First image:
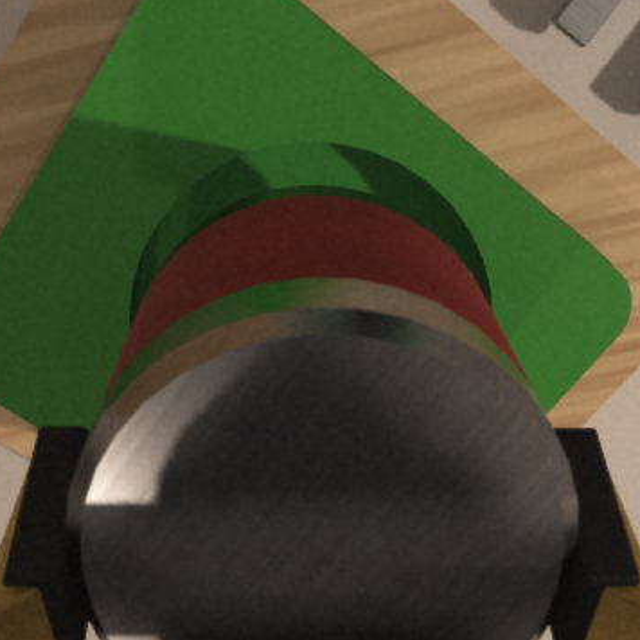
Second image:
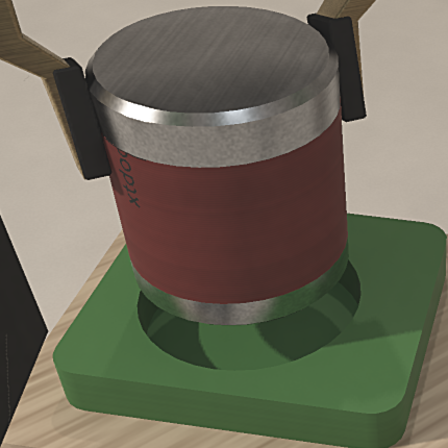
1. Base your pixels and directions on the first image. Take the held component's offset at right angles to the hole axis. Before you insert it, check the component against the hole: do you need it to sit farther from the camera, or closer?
Closer
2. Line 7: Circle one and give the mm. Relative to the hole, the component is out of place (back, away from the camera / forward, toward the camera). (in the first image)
Back, away from the camera, 1.8 mm
